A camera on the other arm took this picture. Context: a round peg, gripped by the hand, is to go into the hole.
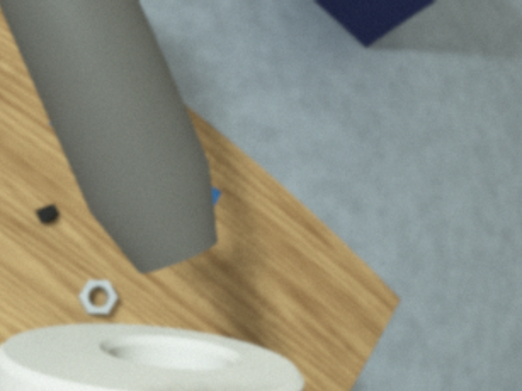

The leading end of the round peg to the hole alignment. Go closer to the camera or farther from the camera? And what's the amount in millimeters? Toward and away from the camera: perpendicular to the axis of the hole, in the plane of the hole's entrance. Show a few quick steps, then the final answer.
Tip at (178, 256), hole at (171, 350)
Gap along the axis ≈ 23.3 mm
Pushed straight in, it lands at (168, 347)
Its miss has a component of 2.9 px farther from the camera
Scale that way ≈ 0.83 px/mm
Offset = 2.9 / 0.83 = 3.5 mm
Final answer: closer, 3.5 mm

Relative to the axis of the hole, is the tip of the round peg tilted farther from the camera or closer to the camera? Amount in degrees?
farther, 7 deg

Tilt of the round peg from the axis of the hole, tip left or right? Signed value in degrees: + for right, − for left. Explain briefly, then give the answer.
Tip at (178, 256)
50 mm back along its center line: (99, 71)
If it were straight, that would be at (199, 62)
The difference has a component of 96.8 px left
At about 4.14 px/mm, that's 96.8 / 4.14 = 23.4 mm
Its rear end leans asin(23.4 / 50) = 28° that way, so its tip points right
Final answer: 28

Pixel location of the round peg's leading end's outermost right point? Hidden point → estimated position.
(217, 240)

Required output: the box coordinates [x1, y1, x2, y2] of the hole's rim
[107, 337, 235, 367]

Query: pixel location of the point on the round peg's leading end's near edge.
(179, 262)
